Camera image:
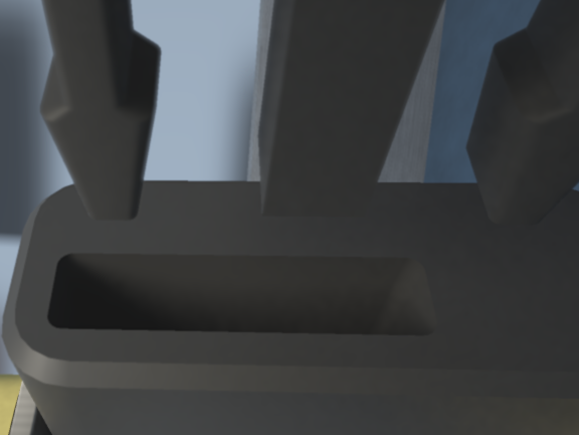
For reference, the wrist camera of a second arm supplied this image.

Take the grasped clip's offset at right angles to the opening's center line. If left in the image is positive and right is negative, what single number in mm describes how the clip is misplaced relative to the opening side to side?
-3.6 mm
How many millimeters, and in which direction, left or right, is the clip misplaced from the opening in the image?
3.6 mm, right
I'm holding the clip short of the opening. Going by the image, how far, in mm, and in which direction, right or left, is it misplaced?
3.6 mm, right
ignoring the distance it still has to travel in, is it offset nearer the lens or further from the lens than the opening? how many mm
further from the lens, 0.8 mm
